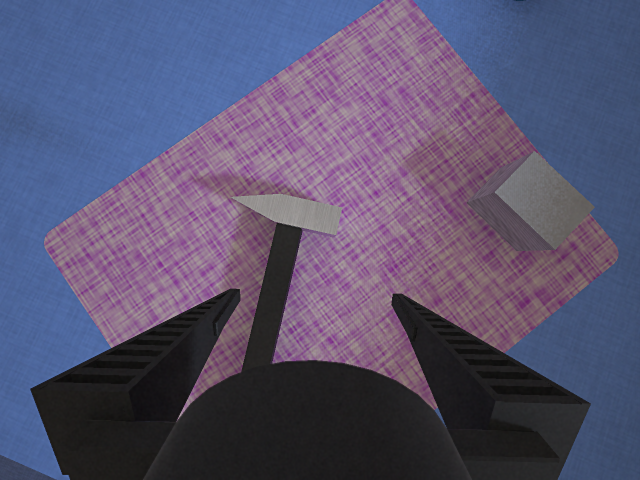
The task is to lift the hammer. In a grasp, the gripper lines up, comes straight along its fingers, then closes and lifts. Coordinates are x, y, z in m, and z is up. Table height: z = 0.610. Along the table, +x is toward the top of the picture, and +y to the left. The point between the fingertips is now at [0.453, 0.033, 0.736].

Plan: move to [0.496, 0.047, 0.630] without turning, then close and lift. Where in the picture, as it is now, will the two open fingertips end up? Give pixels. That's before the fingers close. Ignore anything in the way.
[263, 231] and [341, 234]

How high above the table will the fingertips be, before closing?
0.020 m

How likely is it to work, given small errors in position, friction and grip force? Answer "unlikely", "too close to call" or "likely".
too close to call

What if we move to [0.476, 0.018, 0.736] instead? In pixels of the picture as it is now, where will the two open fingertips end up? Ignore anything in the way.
[271, 248] and [420, 253]

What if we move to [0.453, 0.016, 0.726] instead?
[277, 291] and [416, 295]
